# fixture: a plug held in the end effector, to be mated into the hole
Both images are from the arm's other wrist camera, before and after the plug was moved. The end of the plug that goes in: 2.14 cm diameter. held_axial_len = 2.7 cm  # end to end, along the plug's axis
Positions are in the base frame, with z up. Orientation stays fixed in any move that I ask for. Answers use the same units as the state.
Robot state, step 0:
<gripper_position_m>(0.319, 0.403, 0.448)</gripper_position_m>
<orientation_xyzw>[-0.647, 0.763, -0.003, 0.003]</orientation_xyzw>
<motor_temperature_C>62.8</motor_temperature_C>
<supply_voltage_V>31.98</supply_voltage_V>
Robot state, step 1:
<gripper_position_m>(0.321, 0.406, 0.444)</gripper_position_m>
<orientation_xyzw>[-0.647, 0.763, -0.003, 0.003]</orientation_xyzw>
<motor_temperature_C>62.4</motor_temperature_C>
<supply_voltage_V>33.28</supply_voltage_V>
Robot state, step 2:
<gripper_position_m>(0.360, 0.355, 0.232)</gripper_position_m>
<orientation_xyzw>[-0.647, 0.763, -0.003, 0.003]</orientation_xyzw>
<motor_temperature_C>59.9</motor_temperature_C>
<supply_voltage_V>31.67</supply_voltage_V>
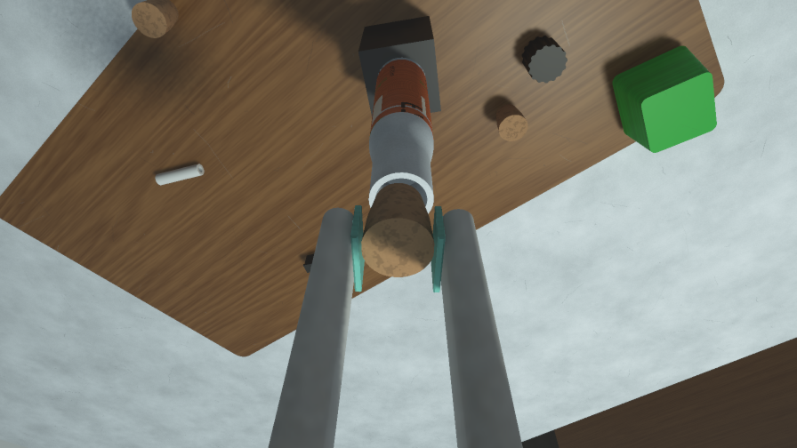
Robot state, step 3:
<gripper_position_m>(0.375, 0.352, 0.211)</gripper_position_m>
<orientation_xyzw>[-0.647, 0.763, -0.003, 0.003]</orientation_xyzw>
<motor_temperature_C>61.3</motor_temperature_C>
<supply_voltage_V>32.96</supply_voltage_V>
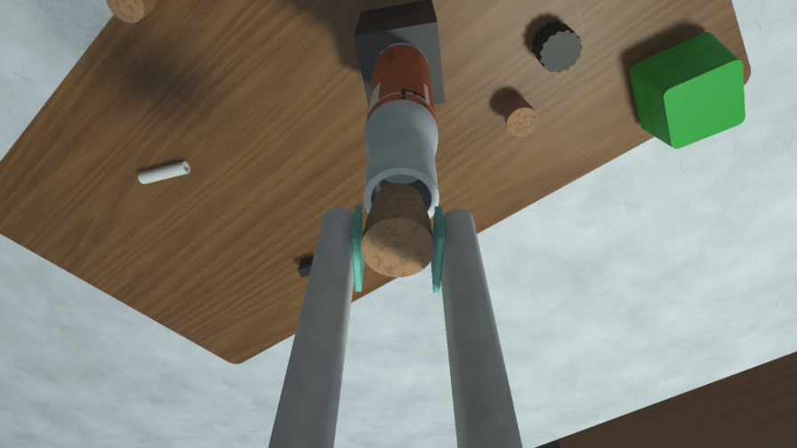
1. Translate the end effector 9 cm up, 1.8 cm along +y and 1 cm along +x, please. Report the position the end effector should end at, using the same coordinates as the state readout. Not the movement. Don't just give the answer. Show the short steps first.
Now at (0.375, 0.352, 0.211)
Move by (0.010, 0.018, 0.090)
x: 0.375 + 0.010 = 0.385
y: 0.352 + 0.018 = 0.370
z: 0.211 + 0.090 = 0.301
So: (0.385, 0.370, 0.301)
